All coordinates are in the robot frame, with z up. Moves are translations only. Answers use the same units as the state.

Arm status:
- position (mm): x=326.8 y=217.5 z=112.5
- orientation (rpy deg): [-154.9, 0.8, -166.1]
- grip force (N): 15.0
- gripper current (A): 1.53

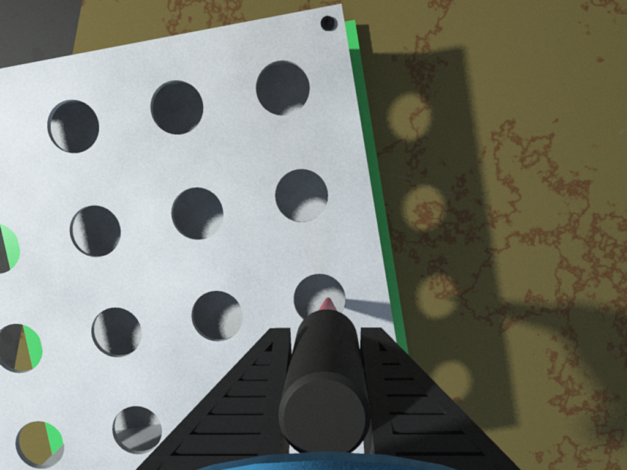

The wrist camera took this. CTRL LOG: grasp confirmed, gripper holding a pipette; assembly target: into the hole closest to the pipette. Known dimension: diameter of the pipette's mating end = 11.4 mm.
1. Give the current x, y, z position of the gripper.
x=326.8 y=217.5 z=112.5

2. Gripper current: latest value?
1.53 A
